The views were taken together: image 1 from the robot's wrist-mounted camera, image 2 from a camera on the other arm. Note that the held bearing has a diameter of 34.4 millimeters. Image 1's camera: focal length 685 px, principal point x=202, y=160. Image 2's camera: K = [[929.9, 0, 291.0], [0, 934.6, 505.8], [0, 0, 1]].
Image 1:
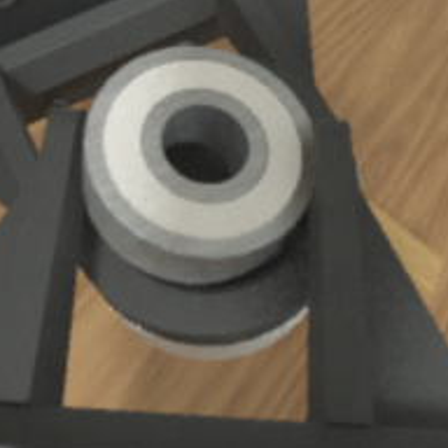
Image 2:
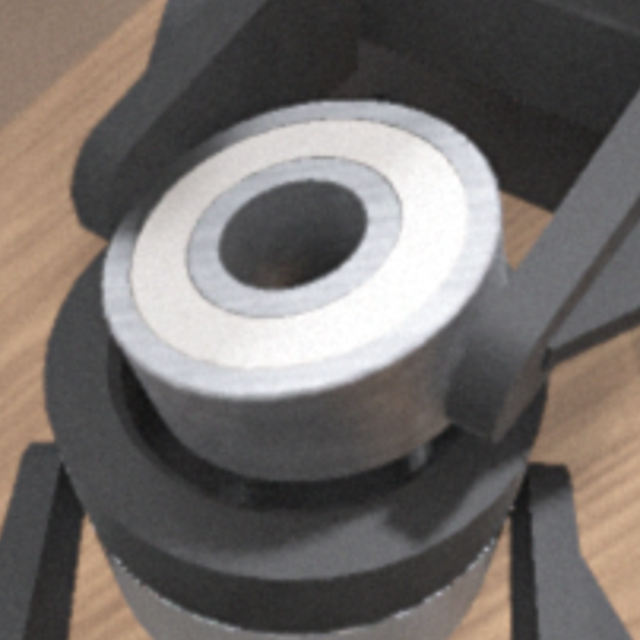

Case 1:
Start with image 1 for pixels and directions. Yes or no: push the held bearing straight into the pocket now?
No. Tilt the held bearing's back end 12° left and 3° towards the camera, pivoting on its leading end. Shift the held bearing 3 mm right and 1 mm away from the camera. Then push it straight in.
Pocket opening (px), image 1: x=207, y=181
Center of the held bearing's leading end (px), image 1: x=191, y=177
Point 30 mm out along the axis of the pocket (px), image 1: x=204, y=95
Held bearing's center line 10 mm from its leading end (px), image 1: x=203, y=148
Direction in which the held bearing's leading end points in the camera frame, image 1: [-0.19, 0.44, 0.88]
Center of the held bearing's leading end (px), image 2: x=321, y=327
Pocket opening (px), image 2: x=294, y=349
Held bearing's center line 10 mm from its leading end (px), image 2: x=296, y=248
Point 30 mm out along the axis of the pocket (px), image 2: x=286, y=76
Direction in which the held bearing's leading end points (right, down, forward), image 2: [0.24, 0.51, 0.82]
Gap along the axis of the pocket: 4 mm
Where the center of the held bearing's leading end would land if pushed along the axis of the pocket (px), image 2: x=321, y=353
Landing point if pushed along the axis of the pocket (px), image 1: x=192, y=186

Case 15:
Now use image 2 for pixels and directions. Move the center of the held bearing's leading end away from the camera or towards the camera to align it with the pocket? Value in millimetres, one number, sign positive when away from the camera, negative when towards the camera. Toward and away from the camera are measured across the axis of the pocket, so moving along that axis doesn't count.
1
